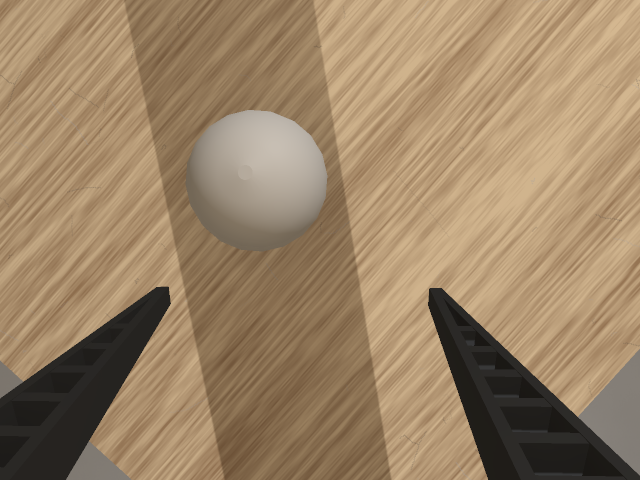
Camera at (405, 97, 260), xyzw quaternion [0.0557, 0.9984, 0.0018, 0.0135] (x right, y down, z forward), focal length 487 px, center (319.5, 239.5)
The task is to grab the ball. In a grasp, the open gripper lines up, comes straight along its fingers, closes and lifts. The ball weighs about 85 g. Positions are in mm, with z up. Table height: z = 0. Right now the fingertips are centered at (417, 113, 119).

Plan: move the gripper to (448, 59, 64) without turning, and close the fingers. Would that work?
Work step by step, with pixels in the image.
Open fingertips: (124, 154) and (309, 153)
Their height above the table: 64 mm
Way in: clear.
The fingers overlap it by 1 mm from their tips.
They meet a corner or a slope.
That's too steep for friction to hold.
Answer: No
